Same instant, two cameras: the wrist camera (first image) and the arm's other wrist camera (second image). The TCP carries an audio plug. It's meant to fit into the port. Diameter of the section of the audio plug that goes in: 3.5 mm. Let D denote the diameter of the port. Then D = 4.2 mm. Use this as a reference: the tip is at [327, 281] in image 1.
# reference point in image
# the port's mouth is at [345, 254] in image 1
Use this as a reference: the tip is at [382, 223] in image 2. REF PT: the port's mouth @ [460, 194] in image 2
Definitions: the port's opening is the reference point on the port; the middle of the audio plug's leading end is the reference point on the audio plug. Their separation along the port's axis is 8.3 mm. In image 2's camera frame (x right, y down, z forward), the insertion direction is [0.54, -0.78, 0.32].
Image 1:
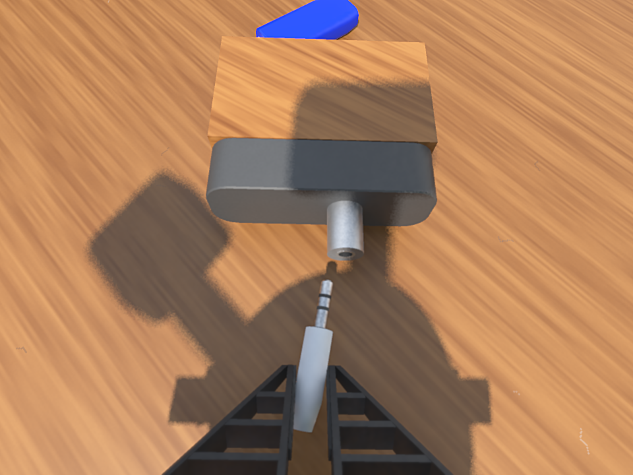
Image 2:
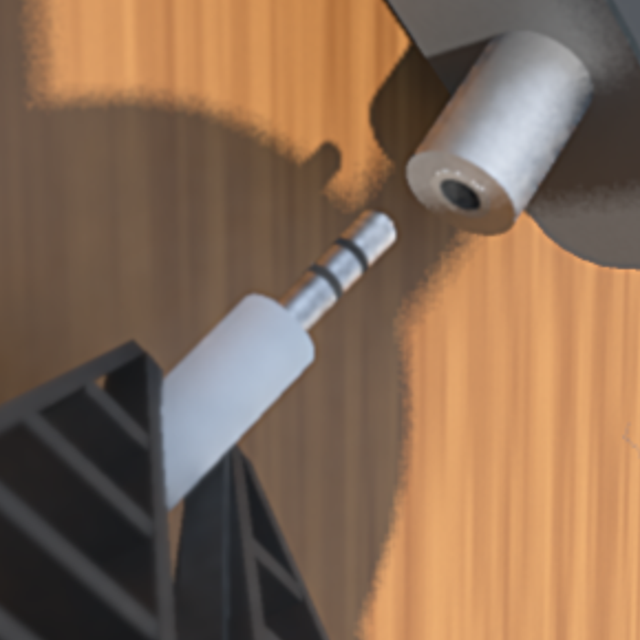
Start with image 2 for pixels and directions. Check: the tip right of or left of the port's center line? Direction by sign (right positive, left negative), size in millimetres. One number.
-4.3

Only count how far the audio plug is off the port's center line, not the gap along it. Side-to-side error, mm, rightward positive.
-4.3 mm

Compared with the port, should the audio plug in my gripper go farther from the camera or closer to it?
It should go farther from the camera.

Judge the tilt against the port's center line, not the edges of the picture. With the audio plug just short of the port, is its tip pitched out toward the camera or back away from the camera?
Back away from the camera

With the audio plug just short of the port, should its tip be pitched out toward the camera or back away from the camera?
Out toward the camera

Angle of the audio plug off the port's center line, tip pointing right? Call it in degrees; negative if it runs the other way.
9.0

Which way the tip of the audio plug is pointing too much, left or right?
It points too much to the right.
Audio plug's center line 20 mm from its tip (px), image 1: [315, 352]
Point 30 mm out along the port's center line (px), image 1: [347, 359]
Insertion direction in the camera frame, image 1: [0.01, -0.92, 0.40]
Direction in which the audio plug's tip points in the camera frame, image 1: [0.17, -0.92, 0.35]
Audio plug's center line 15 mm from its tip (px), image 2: [270, 338]
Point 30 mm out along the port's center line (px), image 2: [285, 463]
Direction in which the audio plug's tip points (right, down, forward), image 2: [0.65, -0.67, 0.36]
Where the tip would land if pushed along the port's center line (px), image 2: [429, 152]
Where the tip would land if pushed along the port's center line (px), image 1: [327, 254]

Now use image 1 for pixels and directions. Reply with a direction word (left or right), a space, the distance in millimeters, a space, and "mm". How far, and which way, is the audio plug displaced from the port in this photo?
left 5.2 mm

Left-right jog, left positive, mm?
-5.2 mm

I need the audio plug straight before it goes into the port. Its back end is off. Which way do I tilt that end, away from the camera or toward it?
Toward the camera.

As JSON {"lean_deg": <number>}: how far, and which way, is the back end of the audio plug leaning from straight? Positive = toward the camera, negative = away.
{"lean_deg": -2.1}
